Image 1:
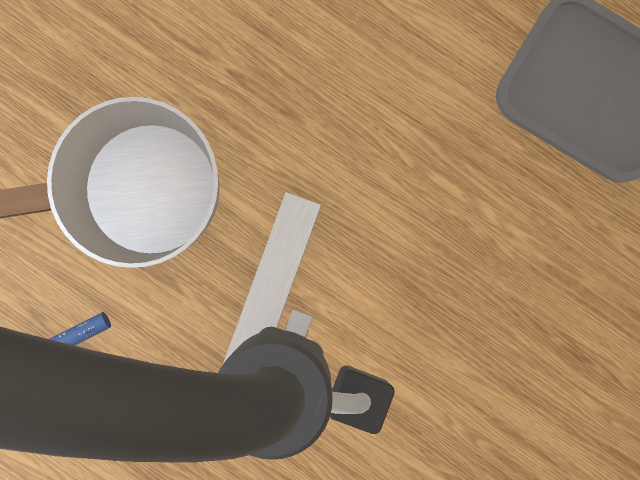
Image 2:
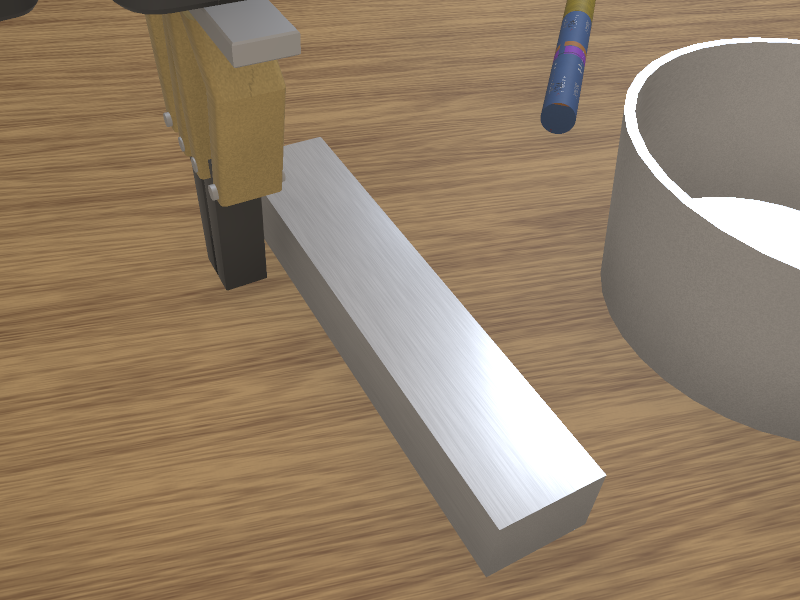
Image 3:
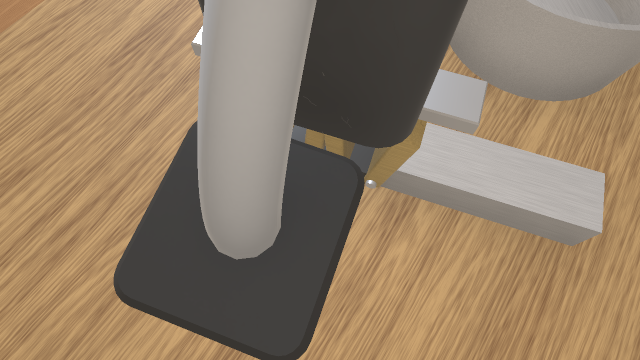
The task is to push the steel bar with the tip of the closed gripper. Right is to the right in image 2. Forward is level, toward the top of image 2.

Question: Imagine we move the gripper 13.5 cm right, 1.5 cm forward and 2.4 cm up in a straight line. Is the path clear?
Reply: No.
